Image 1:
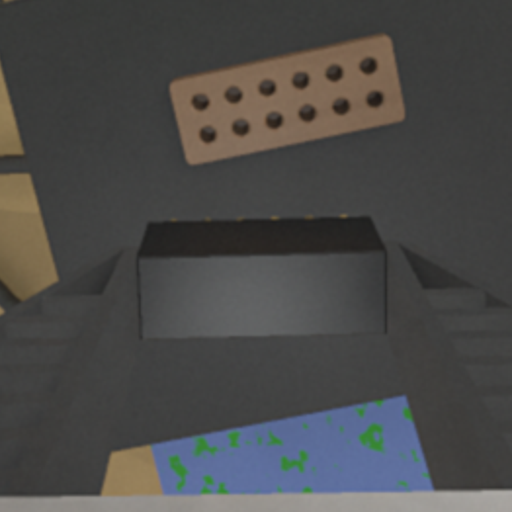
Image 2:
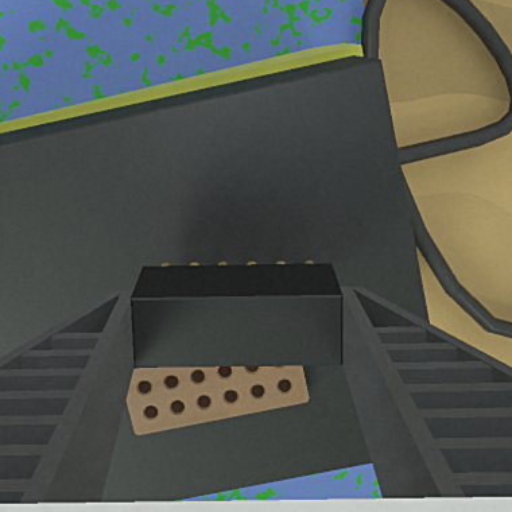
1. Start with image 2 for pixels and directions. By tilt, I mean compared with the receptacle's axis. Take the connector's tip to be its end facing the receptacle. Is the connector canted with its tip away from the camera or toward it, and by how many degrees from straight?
Tip toward the camera, 1.6°

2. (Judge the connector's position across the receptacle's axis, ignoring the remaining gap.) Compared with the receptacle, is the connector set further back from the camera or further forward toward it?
Further forward

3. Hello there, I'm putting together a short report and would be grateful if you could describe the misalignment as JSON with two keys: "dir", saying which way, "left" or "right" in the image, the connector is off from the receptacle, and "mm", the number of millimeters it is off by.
{"dir": "right", "mm": 4}

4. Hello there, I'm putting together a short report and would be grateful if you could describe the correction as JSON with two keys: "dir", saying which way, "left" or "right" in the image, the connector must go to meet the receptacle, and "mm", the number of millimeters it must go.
{"dir": "left", "mm": 4}

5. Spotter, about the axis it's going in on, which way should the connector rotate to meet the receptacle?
Counterclockwise

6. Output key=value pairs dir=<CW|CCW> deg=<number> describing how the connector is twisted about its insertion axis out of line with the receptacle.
dir=CW deg=10.9

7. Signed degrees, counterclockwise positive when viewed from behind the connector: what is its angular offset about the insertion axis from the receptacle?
-10.9
